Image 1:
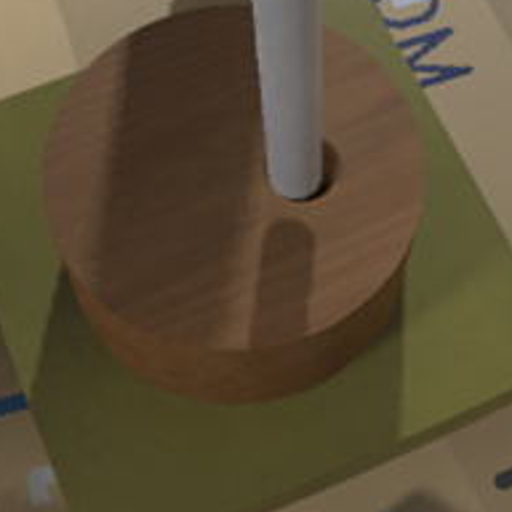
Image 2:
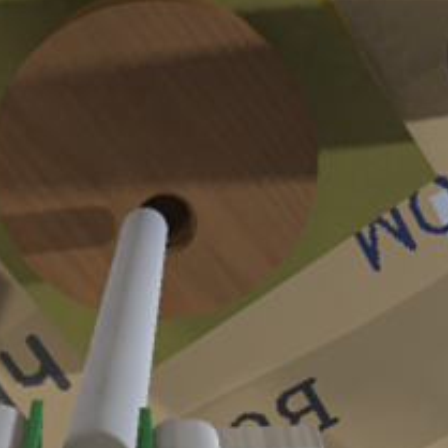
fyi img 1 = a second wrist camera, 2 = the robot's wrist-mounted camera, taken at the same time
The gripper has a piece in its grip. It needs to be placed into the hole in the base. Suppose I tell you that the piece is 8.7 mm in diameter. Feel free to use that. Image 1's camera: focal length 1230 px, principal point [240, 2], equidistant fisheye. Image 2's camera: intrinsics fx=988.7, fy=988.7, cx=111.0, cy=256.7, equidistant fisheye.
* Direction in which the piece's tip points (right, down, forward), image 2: [0.09, -0.31, 0.95]
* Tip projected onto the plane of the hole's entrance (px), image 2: [144, 221]
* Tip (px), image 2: [144, 229]
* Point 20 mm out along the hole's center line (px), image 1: [305, 112]
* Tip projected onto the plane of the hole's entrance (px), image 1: [294, 187]
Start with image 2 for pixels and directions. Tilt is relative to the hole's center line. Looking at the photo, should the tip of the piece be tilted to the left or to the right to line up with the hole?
To the left.
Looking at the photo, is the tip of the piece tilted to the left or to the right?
To the right.
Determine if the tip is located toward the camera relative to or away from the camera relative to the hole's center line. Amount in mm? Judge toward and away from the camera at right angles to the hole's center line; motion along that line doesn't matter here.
Toward, 0.6 mm
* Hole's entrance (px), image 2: [163, 223]
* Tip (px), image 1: [295, 174]
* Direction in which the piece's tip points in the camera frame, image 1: [0.06, 0.52, 0.85]
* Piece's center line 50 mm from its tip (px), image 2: [126, 324]
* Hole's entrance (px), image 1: [302, 169]
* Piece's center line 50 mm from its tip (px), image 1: [287, 18]
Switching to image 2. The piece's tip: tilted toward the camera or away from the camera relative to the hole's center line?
Away
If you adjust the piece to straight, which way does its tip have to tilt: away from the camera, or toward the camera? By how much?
Toward the camera, 2 degrees
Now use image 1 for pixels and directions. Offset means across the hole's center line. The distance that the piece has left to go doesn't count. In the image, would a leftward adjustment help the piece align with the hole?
No
